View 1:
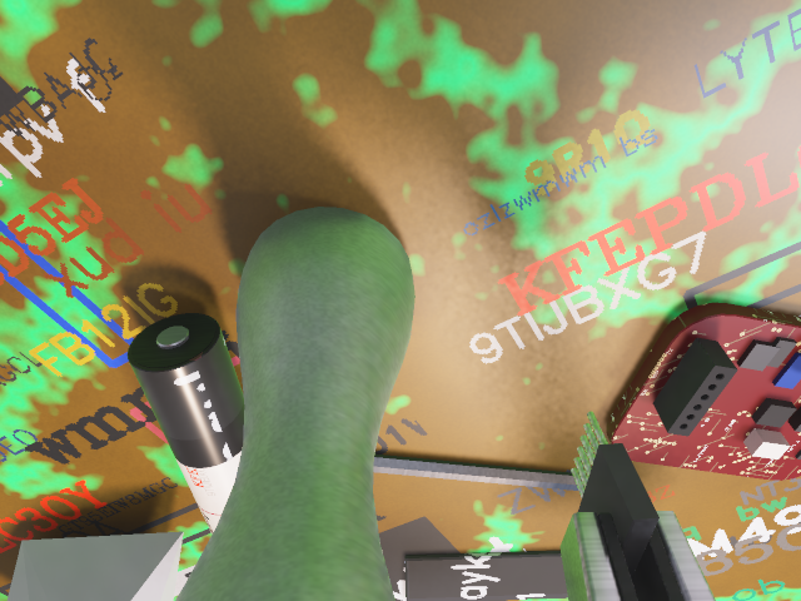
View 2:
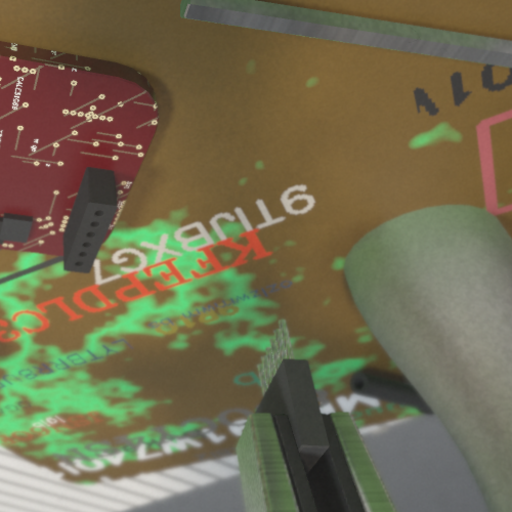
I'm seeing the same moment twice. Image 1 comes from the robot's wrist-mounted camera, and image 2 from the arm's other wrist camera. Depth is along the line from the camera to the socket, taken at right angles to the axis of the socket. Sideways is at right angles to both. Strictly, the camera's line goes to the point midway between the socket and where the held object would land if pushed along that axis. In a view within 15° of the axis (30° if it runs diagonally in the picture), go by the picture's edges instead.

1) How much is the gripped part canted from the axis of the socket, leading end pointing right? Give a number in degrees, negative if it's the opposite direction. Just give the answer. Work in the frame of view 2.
4
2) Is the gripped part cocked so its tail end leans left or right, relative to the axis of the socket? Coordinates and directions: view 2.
Left
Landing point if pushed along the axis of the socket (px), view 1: x=558, y=375
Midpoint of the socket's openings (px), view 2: x=89, y=240
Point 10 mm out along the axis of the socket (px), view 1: x=720, y=434
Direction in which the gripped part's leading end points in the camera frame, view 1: [-0.09, -0.59, 0.80]
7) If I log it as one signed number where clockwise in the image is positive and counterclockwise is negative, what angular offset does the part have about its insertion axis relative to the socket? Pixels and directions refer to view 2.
-12°
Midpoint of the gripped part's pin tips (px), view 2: x=270, y=344
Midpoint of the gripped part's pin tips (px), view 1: x=581, y=442
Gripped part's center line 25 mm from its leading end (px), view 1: x=630, y=556
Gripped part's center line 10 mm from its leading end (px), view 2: x=280, y=390
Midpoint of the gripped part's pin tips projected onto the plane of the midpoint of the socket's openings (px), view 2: x=249, y=264
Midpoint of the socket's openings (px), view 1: x=701, y=402
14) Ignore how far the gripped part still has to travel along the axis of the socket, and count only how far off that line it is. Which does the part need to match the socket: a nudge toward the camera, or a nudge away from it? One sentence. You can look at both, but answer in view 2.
It needs a nudge toward the camera.
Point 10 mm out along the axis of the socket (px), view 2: x=91, y=278
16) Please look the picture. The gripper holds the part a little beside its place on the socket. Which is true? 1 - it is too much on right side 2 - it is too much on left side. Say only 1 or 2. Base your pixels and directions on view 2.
1
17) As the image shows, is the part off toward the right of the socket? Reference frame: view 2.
Yes
